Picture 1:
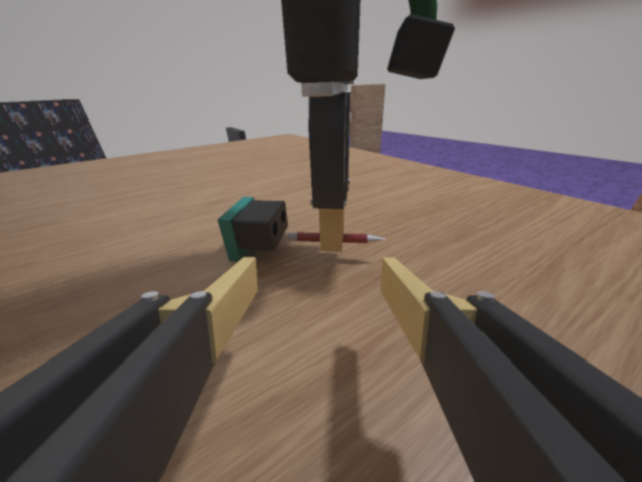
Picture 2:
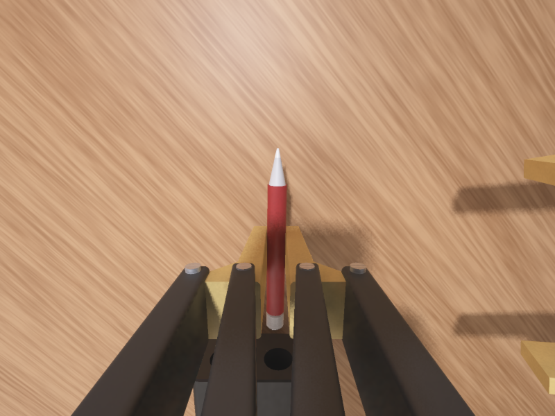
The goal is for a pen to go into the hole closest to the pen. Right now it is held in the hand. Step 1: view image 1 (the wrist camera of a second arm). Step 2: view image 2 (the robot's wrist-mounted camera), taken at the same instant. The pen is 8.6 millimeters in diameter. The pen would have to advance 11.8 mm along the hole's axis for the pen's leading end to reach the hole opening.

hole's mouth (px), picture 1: (275, 228)
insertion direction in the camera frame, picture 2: [0.00, 0.97, 0.24]
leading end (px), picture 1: (289, 236)
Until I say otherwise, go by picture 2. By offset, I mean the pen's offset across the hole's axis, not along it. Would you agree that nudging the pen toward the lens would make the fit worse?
No
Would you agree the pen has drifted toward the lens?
No
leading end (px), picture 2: (274, 325)
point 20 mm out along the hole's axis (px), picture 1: (296, 229)
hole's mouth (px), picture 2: (278, 358)
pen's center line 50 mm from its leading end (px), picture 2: (276, 231)
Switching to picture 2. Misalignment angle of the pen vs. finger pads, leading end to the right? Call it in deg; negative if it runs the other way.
-1
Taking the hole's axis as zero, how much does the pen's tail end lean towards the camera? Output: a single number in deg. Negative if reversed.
2
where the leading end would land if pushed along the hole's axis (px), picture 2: (274, 345)
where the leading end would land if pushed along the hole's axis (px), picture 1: (276, 235)
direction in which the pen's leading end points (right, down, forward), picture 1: [-0.98, -0.03, 0.18]
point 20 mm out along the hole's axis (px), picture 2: (278, 322)
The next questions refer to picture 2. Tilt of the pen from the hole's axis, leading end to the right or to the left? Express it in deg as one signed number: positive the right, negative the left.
-1
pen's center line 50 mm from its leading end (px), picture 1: (342, 238)
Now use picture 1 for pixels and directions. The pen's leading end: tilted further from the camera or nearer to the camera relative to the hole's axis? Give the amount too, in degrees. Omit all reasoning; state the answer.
further, 1°
